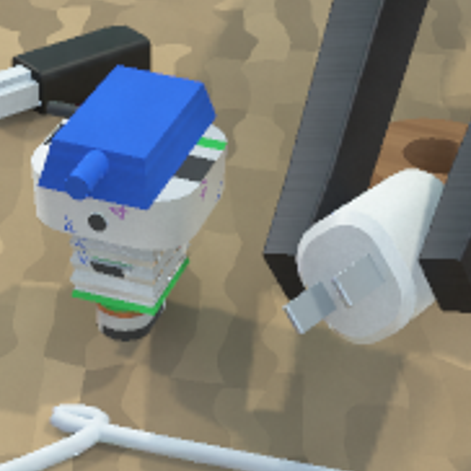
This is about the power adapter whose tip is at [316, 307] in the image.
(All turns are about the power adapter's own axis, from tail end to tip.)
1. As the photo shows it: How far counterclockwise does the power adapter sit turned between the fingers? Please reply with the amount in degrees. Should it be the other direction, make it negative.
27.8

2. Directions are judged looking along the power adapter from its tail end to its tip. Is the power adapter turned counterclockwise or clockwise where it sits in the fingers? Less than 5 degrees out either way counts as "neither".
clockwise

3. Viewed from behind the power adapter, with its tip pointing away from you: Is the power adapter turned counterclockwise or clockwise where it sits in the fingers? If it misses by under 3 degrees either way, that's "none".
clockwise

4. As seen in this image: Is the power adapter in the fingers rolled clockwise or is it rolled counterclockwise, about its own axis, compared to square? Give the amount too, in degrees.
counterclockwise, 27.8 degrees

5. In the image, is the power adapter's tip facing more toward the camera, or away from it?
toward
